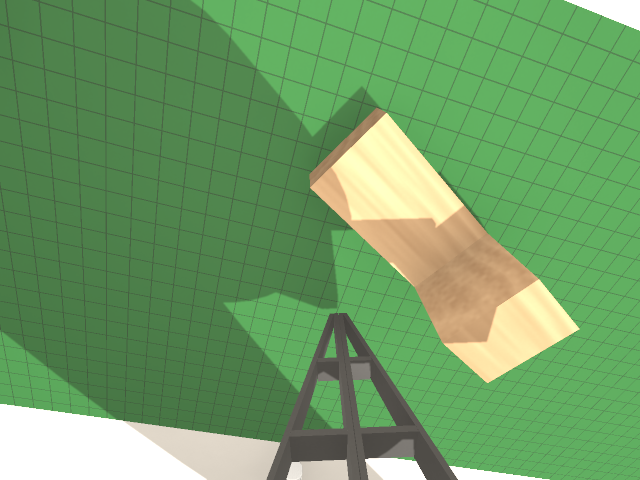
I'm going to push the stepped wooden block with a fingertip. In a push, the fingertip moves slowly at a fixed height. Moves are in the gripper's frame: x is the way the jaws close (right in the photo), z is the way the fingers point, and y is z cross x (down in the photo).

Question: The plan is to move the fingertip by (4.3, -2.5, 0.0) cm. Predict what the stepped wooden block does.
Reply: It slides, and turns counterclockwise by about 30° (seen from above).
